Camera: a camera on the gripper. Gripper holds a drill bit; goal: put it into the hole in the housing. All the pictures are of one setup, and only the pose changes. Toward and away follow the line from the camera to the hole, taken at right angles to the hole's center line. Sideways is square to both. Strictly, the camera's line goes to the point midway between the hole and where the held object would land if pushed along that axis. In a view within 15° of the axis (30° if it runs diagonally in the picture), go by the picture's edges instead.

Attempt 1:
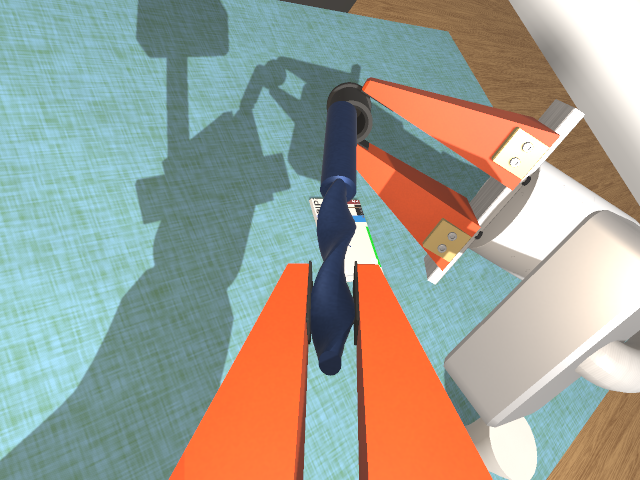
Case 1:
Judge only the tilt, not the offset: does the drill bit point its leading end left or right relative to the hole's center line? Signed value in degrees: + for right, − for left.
2

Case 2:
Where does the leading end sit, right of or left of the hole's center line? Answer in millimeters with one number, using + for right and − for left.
-4

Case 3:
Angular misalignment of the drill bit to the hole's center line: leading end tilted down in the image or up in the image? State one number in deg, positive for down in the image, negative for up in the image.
-16

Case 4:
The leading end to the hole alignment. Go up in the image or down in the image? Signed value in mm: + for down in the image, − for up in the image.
6
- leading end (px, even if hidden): (341, 112)
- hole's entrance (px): (350, 123)

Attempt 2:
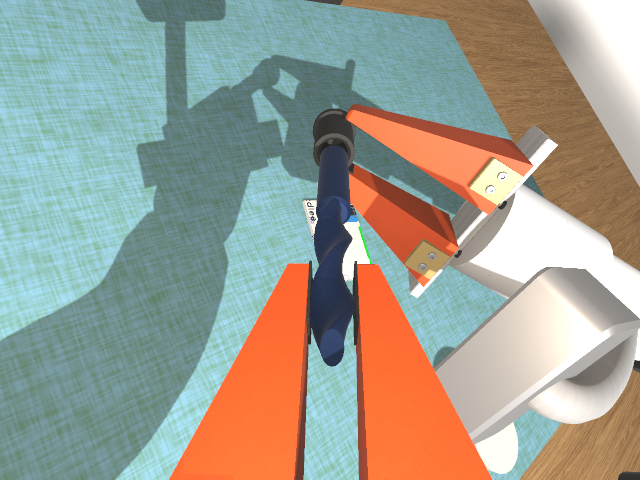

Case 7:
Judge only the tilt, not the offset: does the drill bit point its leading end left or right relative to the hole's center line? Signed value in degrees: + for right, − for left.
0

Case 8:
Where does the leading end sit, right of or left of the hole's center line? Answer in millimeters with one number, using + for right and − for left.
0

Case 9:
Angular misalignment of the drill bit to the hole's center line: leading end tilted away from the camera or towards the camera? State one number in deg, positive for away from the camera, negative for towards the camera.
0

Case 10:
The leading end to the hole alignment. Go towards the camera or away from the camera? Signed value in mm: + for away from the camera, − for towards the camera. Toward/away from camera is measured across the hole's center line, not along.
0
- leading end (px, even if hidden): (333, 157)
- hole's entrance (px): (334, 153)

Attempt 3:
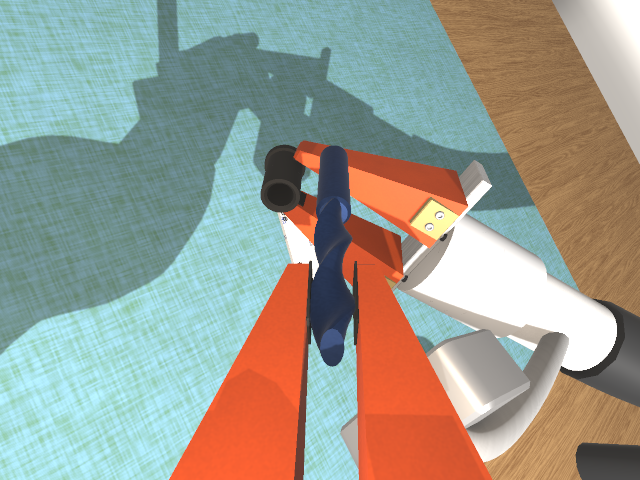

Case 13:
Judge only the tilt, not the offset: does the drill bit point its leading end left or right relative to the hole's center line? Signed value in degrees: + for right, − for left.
1

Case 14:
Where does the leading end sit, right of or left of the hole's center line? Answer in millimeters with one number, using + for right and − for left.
23

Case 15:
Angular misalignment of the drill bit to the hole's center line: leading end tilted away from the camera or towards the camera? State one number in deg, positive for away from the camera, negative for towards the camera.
5

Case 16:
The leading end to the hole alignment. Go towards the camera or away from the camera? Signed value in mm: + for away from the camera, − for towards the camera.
23
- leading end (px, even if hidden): (333, 157)
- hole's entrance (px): (280, 196)

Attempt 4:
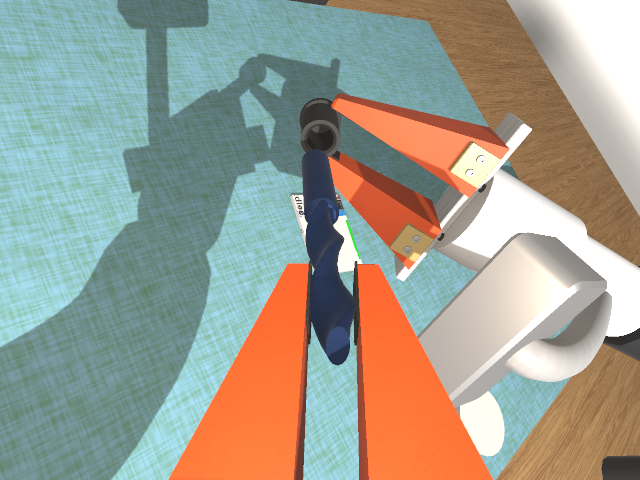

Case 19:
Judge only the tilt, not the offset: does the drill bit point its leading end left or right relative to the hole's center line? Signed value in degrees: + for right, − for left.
-3

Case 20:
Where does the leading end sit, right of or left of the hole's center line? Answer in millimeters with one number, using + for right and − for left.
-2

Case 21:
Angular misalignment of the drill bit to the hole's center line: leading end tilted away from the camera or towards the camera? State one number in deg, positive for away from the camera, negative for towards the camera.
1

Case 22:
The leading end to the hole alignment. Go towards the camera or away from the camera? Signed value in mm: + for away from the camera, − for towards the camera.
-4
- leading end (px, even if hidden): (315, 161)
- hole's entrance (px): (320, 139)

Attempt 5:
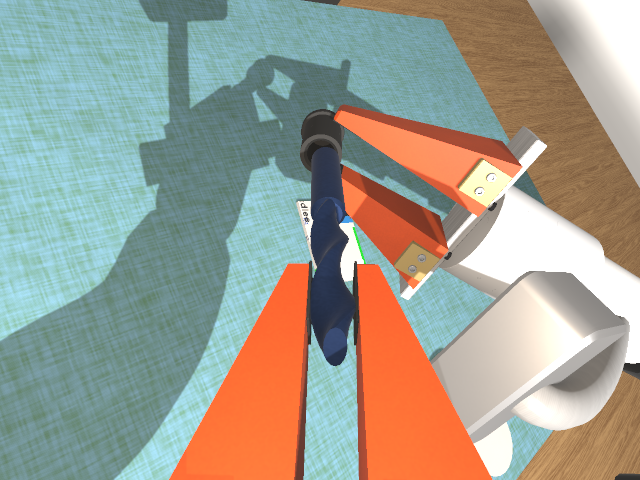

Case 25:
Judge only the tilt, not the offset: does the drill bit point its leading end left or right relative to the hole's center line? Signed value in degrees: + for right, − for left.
-2

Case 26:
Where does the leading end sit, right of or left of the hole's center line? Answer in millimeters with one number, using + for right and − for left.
2

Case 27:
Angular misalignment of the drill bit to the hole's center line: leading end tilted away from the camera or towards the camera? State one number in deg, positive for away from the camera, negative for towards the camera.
1

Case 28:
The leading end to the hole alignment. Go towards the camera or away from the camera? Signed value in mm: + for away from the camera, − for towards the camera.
-1
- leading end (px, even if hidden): (325, 159)
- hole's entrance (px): (321, 154)

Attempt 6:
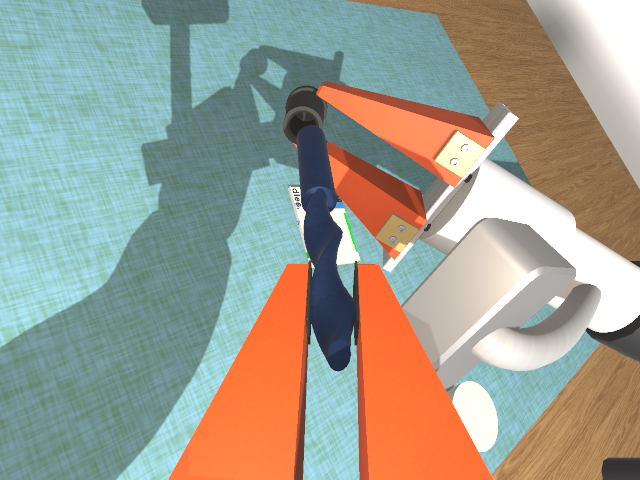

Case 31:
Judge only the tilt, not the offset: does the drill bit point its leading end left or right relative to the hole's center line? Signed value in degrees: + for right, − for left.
-7

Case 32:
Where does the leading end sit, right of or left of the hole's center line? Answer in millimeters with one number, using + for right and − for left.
4

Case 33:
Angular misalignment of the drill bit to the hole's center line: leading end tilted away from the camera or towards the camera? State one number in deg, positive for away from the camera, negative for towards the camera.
-5

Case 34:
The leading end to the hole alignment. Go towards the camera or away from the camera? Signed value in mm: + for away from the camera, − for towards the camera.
2
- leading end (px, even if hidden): (310, 137)
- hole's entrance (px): (302, 126)

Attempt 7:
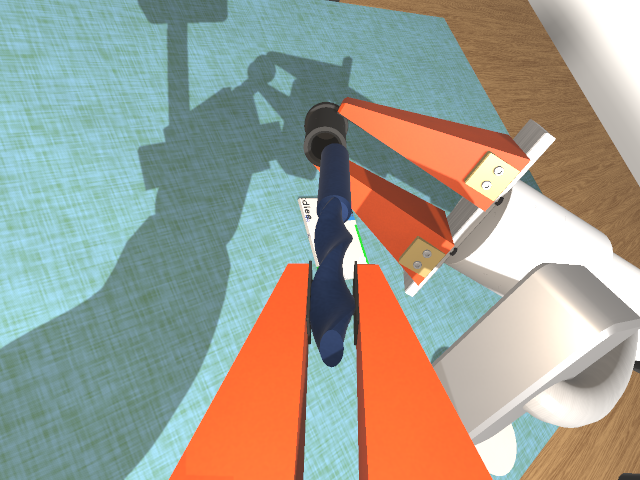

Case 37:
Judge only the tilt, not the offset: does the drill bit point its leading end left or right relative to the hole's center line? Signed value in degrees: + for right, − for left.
0

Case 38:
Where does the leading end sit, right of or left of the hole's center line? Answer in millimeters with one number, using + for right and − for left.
4

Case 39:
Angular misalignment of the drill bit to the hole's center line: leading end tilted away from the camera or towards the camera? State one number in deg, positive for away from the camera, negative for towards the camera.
-1

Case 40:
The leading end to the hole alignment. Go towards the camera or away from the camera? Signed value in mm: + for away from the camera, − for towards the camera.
-3
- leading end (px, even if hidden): (335, 155)
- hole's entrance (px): (325, 147)

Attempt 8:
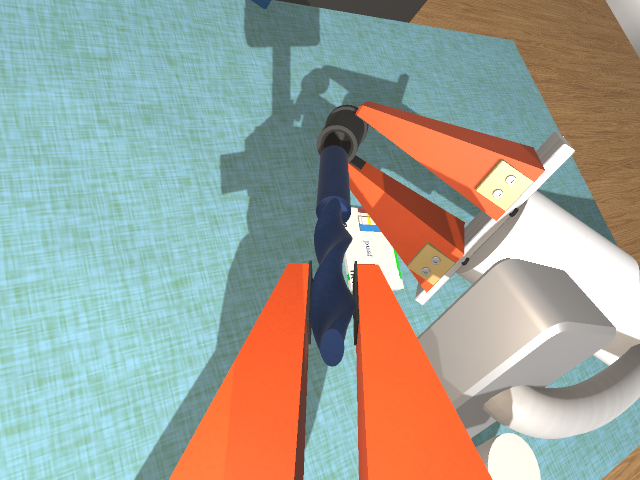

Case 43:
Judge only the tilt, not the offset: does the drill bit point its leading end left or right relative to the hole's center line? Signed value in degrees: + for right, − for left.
-10

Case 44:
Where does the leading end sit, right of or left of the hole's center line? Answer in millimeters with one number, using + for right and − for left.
1

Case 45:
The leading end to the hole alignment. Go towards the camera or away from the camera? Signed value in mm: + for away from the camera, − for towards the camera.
-2
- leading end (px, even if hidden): (333, 157)
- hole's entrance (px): (336, 145)
